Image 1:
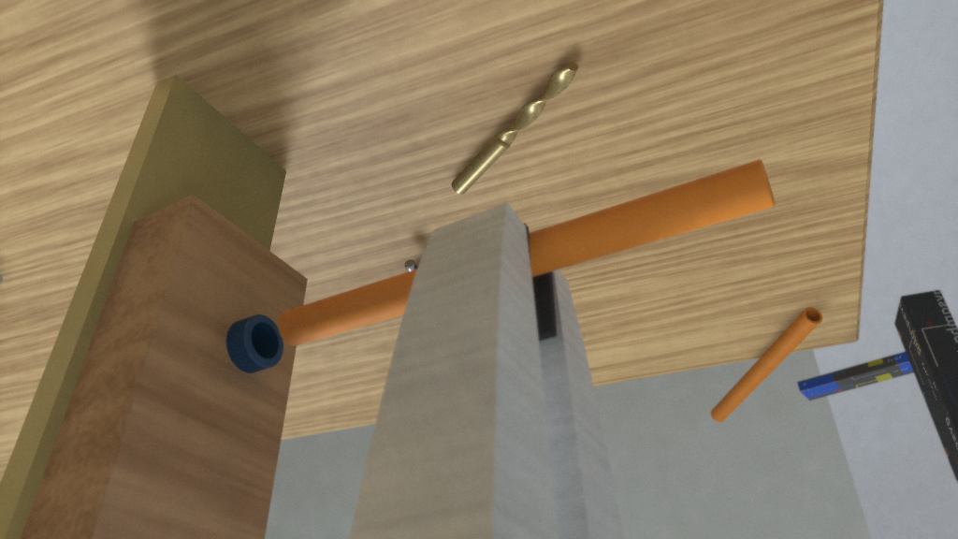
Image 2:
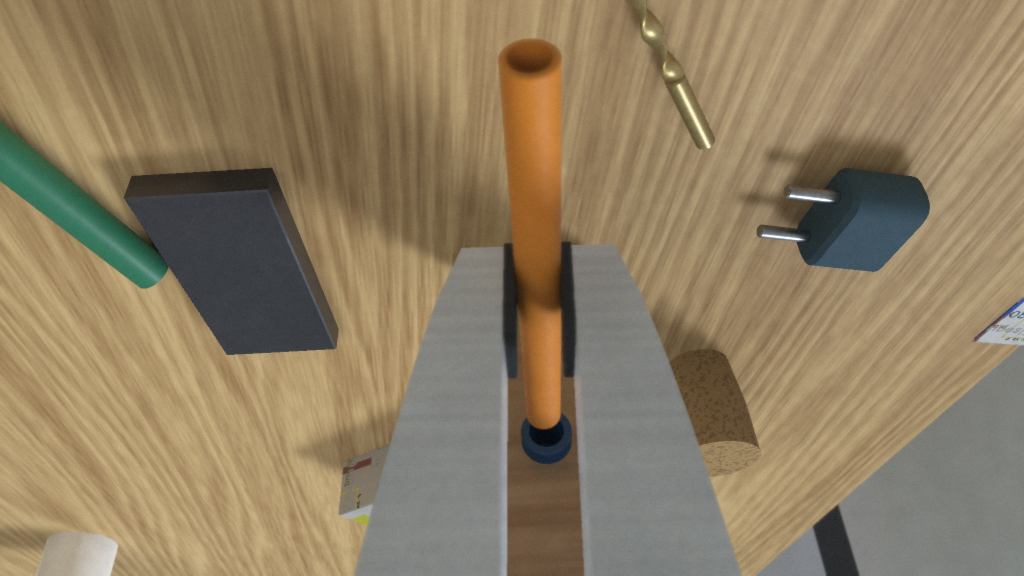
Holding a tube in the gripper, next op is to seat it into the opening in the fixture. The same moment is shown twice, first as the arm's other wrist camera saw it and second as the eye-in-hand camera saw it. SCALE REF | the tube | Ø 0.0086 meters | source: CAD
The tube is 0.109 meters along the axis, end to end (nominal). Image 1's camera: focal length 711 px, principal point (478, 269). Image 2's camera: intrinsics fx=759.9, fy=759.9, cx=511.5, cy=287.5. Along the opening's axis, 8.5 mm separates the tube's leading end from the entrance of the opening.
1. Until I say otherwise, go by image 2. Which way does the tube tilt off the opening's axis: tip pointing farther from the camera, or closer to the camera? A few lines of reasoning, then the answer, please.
If it were straight, the tube would be seen about 27° from end-on
It's seen about 26° from end-on
Its tail end leans 27 - 26 = 1° closer to the camera, so its tip points farther from the camera
Final answer: Farther
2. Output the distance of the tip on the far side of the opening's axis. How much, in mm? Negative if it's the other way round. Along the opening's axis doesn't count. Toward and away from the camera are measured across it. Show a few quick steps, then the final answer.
Image 2: tip at (543, 413), opening at (546, 430)
Image 1: tip at (291, 328), opening at (265, 340)
Let g be the gap along the axis, d the offset away from image 2's camera, and s the offset to the right in image 2
s ≈ -0.6 mm
In image 2 it looks 4.3 mm out along the axis: 0.44 g + 0.9 d = 4.3
In image 1 it looks 6.4 mm out along the axis: 0.75 g + 0.43 d + 0.49 s = 6.4
Solving: g = 8.6 mm, d = 0.6 mm
Final answer: +0.6
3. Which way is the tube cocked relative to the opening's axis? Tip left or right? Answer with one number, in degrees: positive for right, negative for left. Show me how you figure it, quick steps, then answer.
Tip at (543, 413)
50 mm back along its center line: (539, 302)
If it were straight, that would be at (540, 296)
The difference has a component of 1.3 px left
At about 5.06 px/mm, that's 1.3 / 5.06 = 0.3 mm
Its tail end leans asin(0.3 / 50) = 0° that way
Final answer: 0
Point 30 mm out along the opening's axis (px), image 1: (365, 307)
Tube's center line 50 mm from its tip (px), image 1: (473, 272)
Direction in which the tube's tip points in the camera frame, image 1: [-0.87, 0.27, 0.42]
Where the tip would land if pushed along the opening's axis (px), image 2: (543, 428)
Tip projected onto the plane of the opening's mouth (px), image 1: (264, 337)
